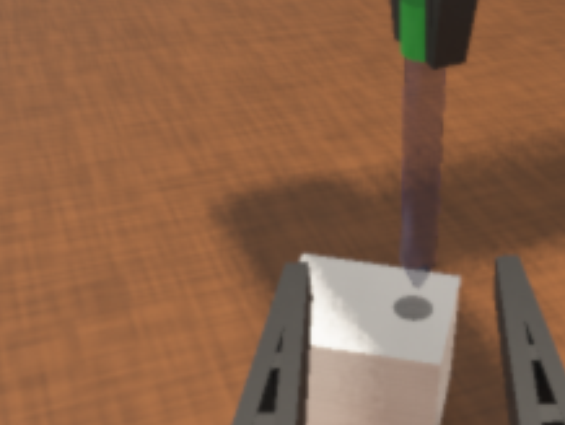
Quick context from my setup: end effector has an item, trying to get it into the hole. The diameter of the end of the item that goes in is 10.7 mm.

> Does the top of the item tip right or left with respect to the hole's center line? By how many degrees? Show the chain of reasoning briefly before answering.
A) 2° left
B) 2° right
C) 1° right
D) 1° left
Lower end at (417, 285)
50 mm back along its center line: (422, 140)
If it were straight, that would be at (427, 138)
The difference has a component of 5.0 px left
At about 3.7 px/mm, that's 5.0 / 3.7 = 1.4 mm
Its top leans asin(1.4 / 50) = 2° that way, so its lower end points right
Final answer: A

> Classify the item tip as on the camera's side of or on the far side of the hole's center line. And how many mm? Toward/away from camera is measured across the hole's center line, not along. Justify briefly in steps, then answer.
Lower end at (417, 285), hole at (413, 307)
Gap along the axis ≈ 9.9 mm
Pushed straight in, it lands at (415, 310)
Its miss has a component of 2.7 px towards the camera
Scale that way ≈ 1.99 px/mm
Offset = 2.7 / 1.99 = 1.4 mm
Final answer: 1.4 mm to the camera's side

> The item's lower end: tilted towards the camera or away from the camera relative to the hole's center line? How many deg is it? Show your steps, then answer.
Lower end at (417, 285)
50 mm back along its center line: (422, 140)
If it were straight, that would be at (427, 138)
The difference has a component of 1.7 px towards the camera
At about 1.75 px/mm, that's 1.7 / 1.75 = 1.0 mm
Its top leans asin(1.0 / 50) = 1° that way, so its lower end points away from the camera
Final answer: 1° away
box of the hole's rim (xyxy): [393, 295, 433, 320]
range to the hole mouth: 27.4 cm
